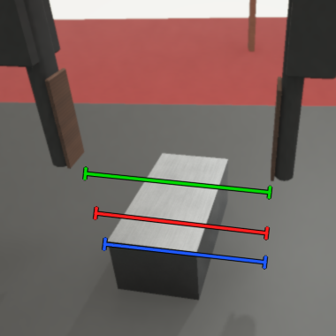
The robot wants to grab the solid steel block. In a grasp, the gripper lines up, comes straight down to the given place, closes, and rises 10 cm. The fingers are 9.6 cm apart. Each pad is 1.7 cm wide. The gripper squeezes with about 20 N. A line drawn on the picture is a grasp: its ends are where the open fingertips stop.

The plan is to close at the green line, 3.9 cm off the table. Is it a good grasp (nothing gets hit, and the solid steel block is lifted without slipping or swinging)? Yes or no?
No
